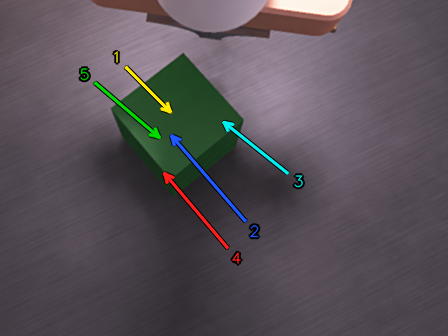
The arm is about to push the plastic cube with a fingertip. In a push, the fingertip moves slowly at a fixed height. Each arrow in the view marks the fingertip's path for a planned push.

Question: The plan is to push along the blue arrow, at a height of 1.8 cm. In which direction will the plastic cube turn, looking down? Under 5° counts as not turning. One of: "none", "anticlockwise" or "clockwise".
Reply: clockwise
